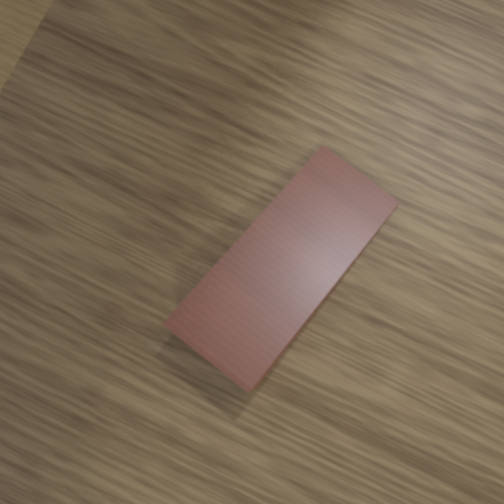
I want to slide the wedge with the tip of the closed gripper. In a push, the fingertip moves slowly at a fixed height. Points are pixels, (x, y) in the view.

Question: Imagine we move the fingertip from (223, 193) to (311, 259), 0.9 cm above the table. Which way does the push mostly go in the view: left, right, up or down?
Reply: right

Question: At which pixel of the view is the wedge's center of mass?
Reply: (269, 285)

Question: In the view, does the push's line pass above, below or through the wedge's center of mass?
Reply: Above it

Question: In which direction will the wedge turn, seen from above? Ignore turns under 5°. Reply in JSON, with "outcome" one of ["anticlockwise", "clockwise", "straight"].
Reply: {"outcome": "clockwise"}
